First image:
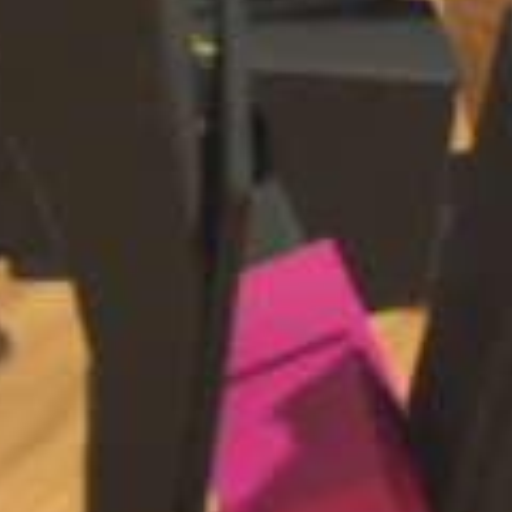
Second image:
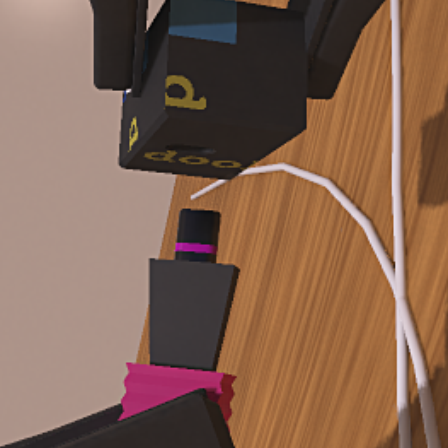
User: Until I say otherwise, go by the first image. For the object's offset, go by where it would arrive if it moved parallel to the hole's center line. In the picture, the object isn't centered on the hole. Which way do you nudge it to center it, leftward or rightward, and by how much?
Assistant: Leftward, 1.1 mm
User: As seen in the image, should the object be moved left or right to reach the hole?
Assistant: Left
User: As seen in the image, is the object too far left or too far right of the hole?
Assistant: Too far right
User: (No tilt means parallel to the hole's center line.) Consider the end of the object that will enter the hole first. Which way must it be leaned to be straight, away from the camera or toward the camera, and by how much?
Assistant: Toward the camera, 3°
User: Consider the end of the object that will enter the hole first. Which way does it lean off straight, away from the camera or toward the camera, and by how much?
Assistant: Away from the camera, 3°
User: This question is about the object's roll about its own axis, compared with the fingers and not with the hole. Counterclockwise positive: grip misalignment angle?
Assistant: +28°
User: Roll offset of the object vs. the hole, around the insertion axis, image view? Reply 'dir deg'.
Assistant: ccw 28
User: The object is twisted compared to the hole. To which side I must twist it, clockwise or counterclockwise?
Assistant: Clockwise
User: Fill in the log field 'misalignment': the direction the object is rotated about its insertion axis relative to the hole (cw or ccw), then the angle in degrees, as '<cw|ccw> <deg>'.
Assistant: ccw 28
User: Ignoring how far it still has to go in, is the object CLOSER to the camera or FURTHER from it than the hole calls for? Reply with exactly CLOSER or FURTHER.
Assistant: FURTHER
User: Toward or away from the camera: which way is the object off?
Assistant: Away from the camera
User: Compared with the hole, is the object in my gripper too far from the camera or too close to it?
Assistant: It's too far from the camera.
